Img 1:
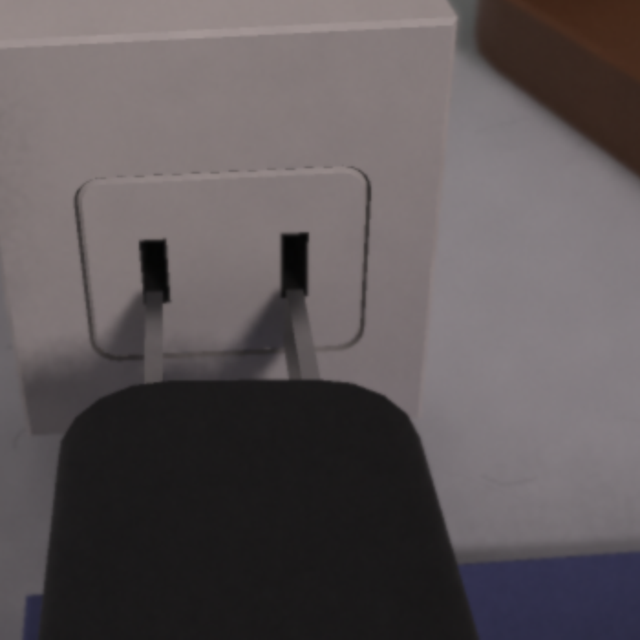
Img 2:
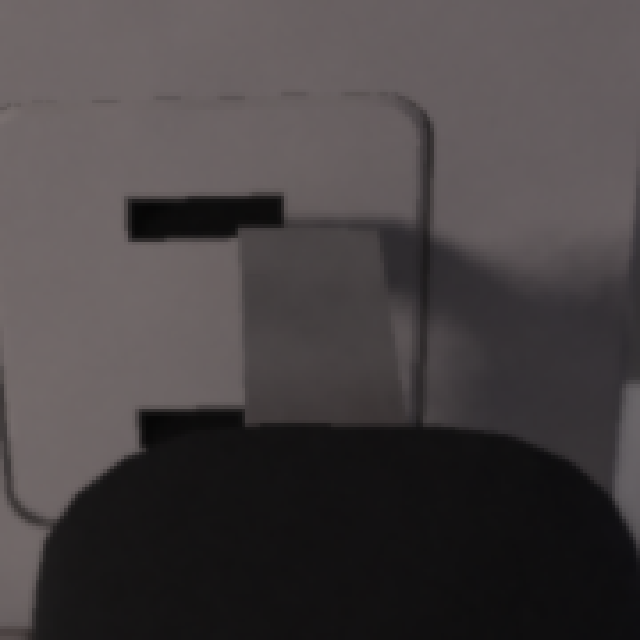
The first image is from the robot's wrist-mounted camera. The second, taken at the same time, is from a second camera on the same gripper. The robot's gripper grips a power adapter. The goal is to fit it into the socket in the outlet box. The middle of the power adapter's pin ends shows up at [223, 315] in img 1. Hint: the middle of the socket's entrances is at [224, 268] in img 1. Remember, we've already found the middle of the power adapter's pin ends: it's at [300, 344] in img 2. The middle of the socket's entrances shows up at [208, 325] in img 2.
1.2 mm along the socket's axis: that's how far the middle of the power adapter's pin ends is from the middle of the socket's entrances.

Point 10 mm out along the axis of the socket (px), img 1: [231, 343]
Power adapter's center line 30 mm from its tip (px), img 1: [248, 612]
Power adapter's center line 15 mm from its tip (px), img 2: [322, 586]
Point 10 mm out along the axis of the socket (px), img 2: [212, 475]
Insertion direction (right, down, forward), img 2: [-0.01, -0.48, 0.88]
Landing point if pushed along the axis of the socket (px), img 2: [299, 327]
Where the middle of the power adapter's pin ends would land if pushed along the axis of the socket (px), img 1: [222, 306]
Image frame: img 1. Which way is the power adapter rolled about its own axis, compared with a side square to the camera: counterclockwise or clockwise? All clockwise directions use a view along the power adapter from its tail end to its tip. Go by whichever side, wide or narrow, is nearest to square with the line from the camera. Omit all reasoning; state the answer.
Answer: Clockwise
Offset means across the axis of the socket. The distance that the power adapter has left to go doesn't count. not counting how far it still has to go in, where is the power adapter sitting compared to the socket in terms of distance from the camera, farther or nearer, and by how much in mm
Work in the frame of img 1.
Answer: farther, 4 mm
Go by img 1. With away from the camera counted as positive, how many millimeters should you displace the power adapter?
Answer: -4 mm
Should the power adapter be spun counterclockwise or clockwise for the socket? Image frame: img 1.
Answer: Counterclockwise
